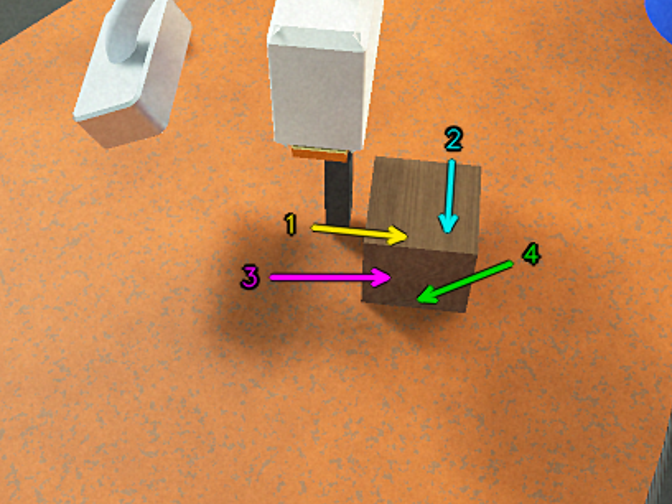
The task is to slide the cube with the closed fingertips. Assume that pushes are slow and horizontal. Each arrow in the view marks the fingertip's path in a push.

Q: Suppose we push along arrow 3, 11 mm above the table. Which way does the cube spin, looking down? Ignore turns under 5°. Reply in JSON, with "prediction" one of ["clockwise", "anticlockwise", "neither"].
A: {"prediction": "anticlockwise"}

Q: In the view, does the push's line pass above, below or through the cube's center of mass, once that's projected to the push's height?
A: Below it

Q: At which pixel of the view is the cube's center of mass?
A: (420, 235)

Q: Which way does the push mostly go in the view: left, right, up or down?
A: right

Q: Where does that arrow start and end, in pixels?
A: From (272, 277) to (386, 277)
